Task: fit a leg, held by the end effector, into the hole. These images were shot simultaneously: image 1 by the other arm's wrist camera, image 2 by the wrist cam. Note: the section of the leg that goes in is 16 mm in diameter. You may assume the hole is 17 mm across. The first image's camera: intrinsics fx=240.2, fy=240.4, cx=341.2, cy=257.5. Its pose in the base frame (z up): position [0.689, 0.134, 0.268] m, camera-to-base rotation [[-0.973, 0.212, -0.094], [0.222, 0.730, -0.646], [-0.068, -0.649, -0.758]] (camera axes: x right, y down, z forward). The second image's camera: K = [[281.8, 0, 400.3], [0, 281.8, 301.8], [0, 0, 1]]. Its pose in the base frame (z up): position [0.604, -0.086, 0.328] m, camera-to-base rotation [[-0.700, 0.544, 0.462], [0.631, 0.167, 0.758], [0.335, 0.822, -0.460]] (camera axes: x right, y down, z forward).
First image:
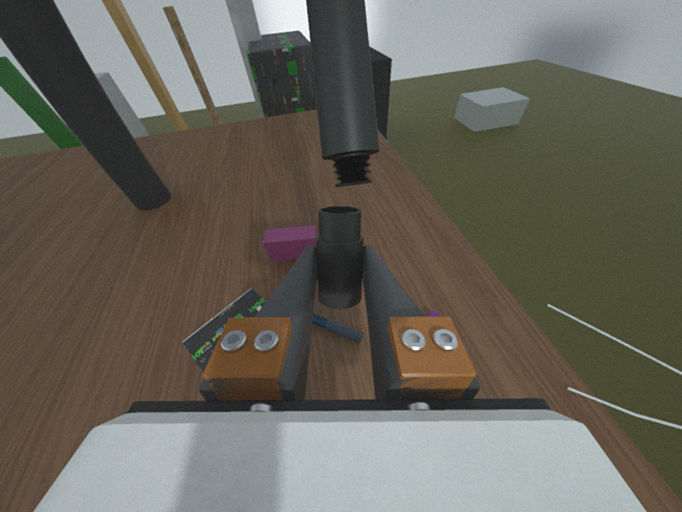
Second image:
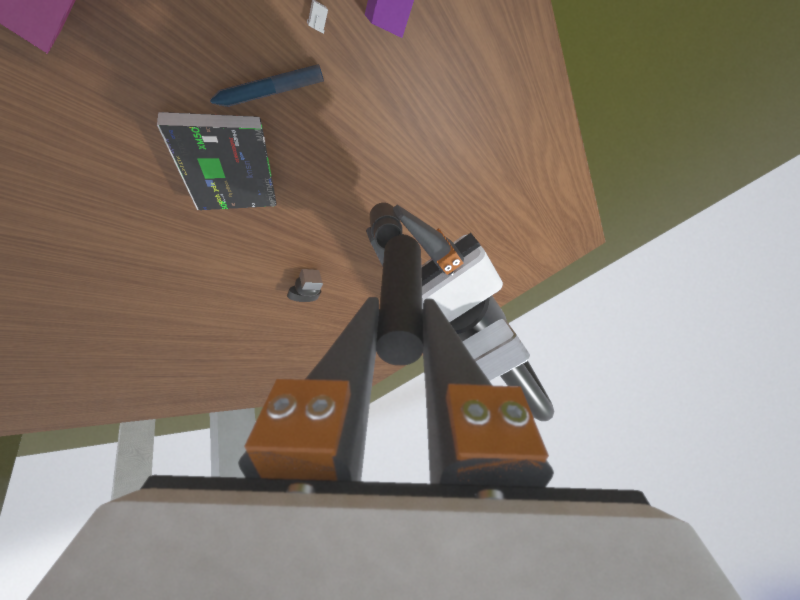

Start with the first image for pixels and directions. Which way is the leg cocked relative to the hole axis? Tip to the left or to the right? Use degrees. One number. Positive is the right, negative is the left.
7
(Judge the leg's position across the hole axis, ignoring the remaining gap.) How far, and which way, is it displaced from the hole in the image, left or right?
6.0 mm right
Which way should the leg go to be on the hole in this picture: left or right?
left
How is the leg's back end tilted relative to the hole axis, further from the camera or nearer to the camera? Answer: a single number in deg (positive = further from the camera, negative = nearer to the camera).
5
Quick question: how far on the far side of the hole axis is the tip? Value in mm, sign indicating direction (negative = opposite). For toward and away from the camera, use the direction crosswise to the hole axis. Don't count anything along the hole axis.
-5.6
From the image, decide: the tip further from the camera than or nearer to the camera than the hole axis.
nearer
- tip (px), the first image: (353, 185)
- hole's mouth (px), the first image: (339, 209)
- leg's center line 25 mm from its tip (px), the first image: (346, 117)
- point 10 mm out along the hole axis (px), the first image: (339, 186)
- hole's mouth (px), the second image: (388, 237)
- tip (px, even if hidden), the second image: (402, 245)
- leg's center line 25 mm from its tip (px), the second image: (402, 262)
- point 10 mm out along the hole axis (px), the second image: (390, 243)
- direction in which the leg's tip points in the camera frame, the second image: [0.02, -0.57, 0.82]
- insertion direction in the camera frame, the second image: [-0.13, -0.57, 0.81]
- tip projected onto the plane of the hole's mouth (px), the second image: (400, 238)
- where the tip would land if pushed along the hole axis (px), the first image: (353, 212)
